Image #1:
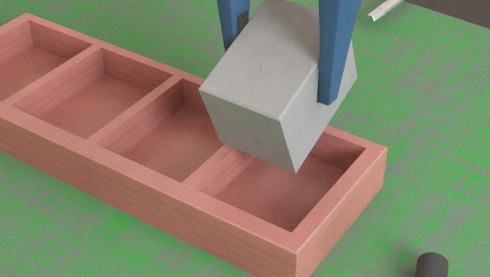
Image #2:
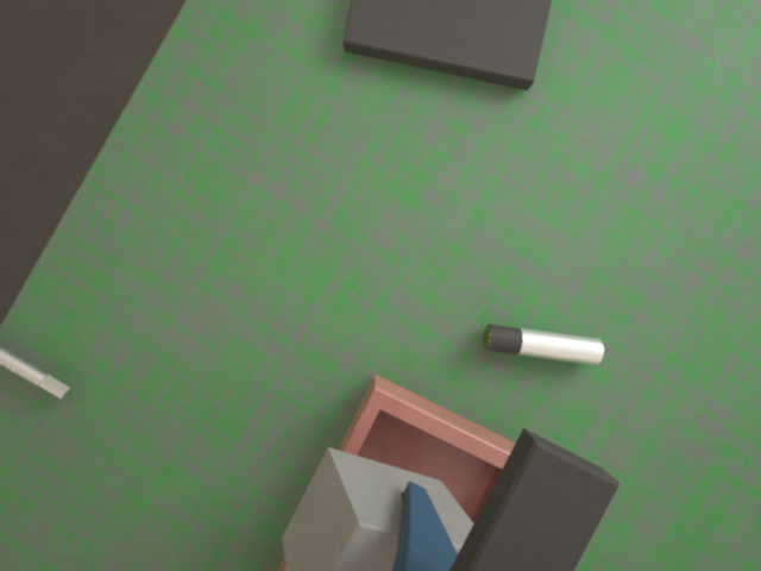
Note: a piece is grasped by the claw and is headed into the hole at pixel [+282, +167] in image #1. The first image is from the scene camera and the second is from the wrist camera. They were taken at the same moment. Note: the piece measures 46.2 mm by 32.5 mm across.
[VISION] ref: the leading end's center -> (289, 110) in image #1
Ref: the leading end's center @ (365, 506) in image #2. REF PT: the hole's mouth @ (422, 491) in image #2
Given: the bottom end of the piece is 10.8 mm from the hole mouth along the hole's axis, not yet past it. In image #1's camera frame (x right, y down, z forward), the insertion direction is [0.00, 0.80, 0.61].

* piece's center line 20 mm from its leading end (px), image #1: (280, 77)
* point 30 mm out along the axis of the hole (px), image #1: (284, 98)
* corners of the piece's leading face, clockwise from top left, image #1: (284, 55), (355, 79), (295, 172), (223, 142)
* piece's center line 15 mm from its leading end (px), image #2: (380, 540)
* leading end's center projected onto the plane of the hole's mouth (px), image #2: (366, 489)
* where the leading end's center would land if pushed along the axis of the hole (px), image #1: (288, 133)
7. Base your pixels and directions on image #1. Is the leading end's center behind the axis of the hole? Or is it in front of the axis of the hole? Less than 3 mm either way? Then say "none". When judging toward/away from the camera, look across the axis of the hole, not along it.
behind
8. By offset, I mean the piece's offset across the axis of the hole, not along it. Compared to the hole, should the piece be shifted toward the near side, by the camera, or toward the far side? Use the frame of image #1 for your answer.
Toward the near side, 20 mm.
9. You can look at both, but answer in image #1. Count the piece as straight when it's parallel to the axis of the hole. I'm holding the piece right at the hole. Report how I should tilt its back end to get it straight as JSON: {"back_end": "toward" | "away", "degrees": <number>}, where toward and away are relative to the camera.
{"back_end": "away", "degrees": 19}
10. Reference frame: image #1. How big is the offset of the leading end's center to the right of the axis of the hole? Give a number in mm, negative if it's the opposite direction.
2
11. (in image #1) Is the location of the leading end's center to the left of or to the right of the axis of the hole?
right
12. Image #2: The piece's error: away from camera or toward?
Toward the camera.
